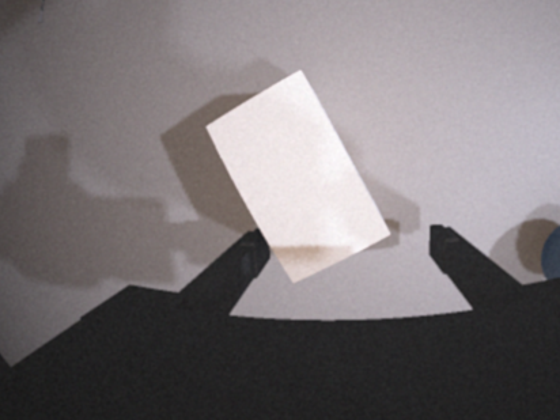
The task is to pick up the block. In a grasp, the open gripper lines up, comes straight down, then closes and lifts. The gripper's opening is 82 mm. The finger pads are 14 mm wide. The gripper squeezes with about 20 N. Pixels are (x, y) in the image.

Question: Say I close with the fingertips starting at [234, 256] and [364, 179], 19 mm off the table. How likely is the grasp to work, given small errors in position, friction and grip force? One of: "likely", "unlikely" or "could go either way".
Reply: could go either way
